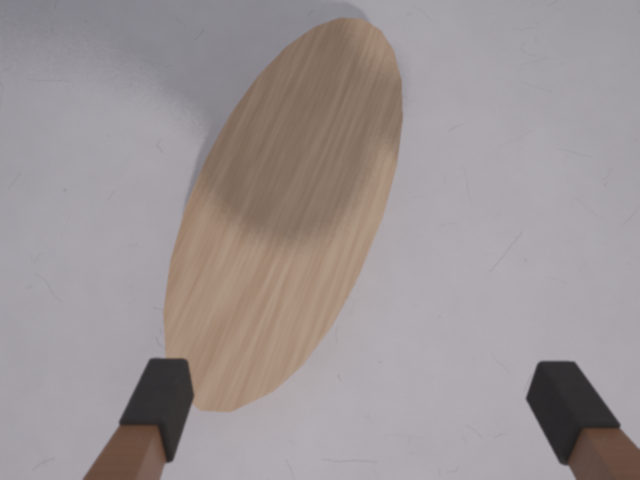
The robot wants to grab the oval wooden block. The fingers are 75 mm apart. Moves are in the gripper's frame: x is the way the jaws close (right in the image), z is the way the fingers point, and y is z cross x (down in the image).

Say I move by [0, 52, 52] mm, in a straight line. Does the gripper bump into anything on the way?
No

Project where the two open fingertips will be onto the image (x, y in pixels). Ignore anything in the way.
[245, 374] and [439, 375]
